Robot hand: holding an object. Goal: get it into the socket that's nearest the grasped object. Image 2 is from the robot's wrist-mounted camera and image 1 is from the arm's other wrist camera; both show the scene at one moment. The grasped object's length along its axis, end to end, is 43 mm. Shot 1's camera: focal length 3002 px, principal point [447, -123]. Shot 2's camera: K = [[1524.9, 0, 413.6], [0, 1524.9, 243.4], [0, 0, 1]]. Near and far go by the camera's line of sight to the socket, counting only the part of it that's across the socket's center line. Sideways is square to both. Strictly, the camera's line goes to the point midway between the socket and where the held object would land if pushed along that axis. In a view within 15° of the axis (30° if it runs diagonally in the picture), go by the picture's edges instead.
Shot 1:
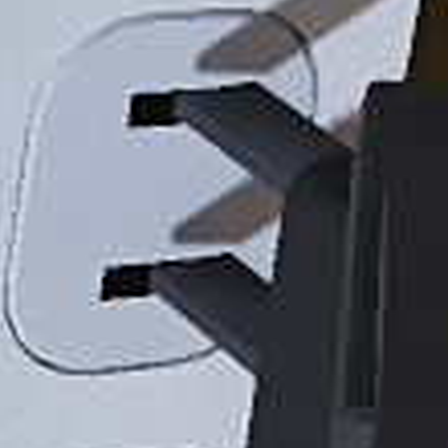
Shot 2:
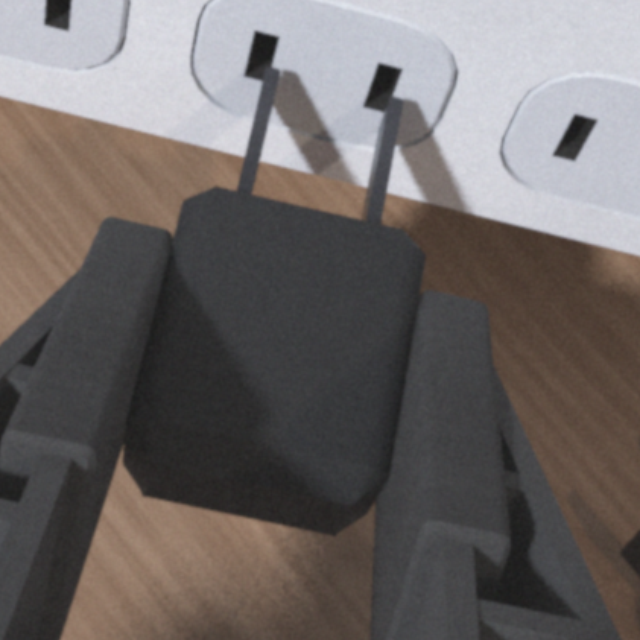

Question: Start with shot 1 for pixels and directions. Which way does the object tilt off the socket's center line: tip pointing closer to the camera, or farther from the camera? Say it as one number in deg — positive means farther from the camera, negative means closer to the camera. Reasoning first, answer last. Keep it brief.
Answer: If it were straight, the object would be seen about 39° from end-on
It's seen about 45° from end-on
Its back end leans 45 - 39 = 6° farther from the camera, so its tip points closer to the camera
Final answer: -6

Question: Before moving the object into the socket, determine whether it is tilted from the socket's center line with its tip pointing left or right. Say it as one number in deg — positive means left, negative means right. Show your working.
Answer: Tip at [199, 182]
10 mm back along its center line: [286, 250]
If it were straight, that would be at [268, 253]
The difference has a component of 15.2 px right
At about 15.88 px/mm, that's 15.2 / 15.88 = 1.0 mm
Its back end leans asin(1.0 / 10) = 6° that way, so its tip points left
Final answer: 6
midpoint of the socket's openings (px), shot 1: [165, 194]
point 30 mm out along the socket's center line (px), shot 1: [386, 426]
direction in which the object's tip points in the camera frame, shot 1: [-0.61, -0.36, 0.70]
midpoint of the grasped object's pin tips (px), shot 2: [331, 96]
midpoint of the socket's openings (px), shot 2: [322, 72]
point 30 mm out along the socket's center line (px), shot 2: [269, 319]
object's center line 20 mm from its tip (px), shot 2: [294, 269]
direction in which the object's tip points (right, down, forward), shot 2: [0.15, -0.88, 0.46]
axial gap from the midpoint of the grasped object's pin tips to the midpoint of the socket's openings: 1.5 mm
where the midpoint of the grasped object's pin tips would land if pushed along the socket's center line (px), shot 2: [333, 85]
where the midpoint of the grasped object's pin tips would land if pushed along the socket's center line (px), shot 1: [189, 172]
